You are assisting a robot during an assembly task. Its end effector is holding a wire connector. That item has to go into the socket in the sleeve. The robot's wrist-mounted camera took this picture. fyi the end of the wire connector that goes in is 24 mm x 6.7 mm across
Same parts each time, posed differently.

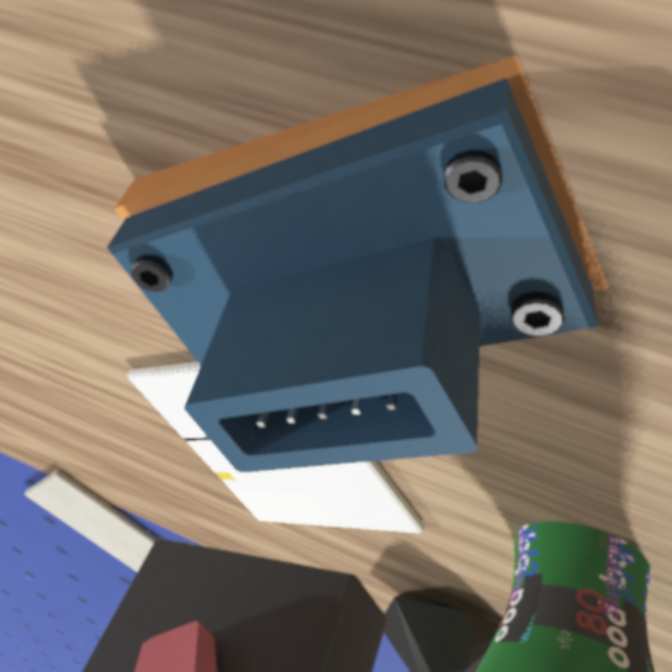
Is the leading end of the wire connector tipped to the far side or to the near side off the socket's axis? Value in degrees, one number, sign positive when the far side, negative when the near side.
-4
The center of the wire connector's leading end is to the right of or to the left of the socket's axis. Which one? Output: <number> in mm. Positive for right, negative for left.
-2.3
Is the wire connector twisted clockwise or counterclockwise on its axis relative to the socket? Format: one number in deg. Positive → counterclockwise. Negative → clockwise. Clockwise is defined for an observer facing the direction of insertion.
0

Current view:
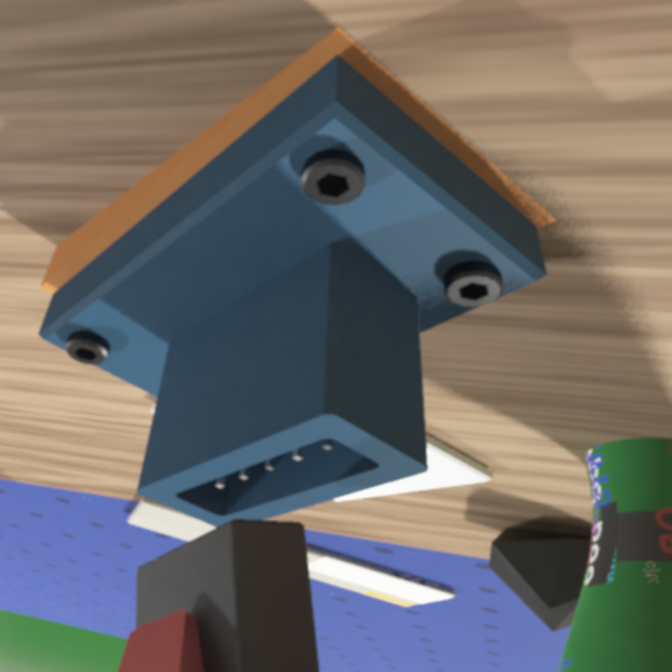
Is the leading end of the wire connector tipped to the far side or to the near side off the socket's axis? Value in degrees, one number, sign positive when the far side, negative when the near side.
-9
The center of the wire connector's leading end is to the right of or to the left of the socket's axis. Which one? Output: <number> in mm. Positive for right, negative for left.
-4.9
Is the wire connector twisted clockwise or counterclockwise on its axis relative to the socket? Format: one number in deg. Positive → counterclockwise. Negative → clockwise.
15

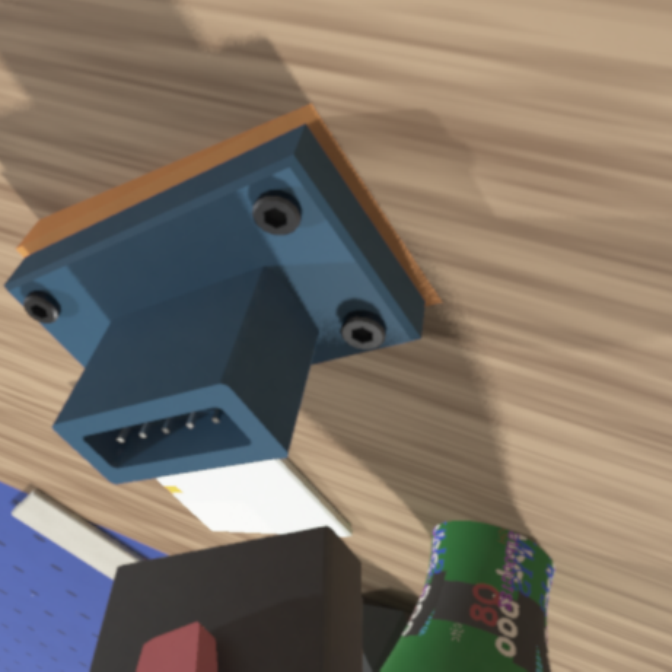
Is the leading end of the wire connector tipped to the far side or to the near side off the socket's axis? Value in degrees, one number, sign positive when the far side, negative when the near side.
5
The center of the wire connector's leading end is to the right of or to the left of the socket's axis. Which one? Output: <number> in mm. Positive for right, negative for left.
11.7
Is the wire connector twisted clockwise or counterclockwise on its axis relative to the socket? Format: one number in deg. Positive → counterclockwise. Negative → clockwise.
-4

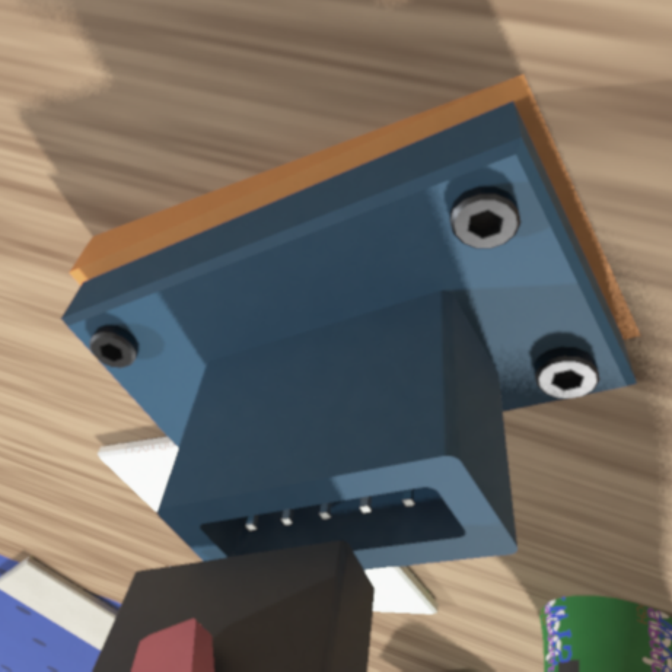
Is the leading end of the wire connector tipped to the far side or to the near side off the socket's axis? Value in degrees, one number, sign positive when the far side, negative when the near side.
9
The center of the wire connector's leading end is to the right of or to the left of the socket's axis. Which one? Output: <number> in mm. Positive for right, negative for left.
-6.2
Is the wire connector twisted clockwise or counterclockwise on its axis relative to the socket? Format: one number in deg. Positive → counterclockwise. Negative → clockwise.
-2
